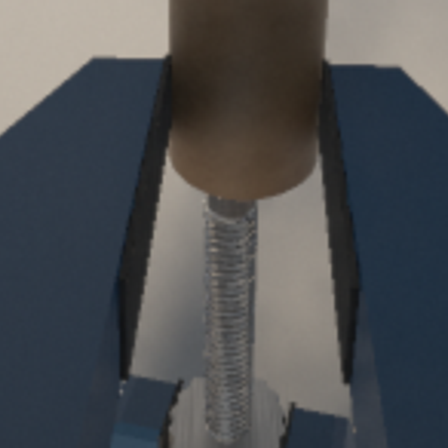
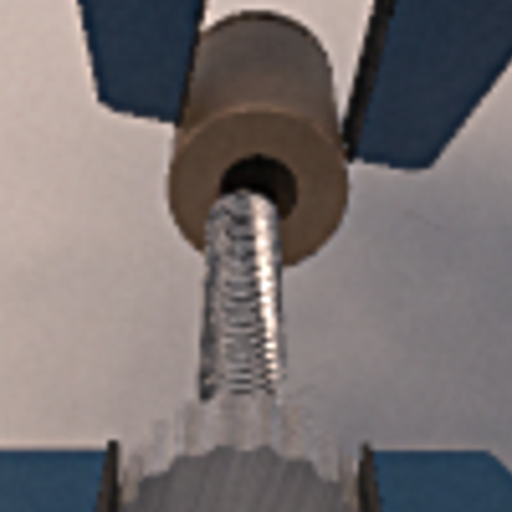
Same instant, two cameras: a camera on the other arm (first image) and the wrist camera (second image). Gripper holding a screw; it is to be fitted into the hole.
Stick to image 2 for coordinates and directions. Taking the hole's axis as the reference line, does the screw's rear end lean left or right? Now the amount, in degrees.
0 deg
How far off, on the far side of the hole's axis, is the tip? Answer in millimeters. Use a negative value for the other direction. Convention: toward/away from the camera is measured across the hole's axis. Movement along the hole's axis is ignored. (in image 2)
+0.1
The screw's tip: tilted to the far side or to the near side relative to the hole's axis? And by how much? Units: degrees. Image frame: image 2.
3 deg to the near side
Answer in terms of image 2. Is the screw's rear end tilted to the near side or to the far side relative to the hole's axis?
Far side
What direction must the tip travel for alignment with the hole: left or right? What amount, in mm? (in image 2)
1.2 mm right
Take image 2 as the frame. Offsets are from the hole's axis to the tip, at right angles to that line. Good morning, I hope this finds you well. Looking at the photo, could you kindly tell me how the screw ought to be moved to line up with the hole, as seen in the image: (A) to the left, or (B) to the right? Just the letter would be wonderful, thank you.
B
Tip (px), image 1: [231, 199]
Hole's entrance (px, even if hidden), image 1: [243, 153]
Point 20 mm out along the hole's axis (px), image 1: [238, 301]
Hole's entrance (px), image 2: [258, 192]
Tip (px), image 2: [243, 223]
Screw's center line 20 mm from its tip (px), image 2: [241, 357]
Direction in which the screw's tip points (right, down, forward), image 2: [-0.03, -0.42, 0.91]
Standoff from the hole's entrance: 6.3 mm
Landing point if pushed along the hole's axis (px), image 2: [244, 192]
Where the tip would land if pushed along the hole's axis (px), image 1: [232, 150]
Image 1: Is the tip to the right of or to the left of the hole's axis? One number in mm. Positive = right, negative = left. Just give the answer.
-1.2
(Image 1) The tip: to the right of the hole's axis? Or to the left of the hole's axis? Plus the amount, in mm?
1.2 mm left
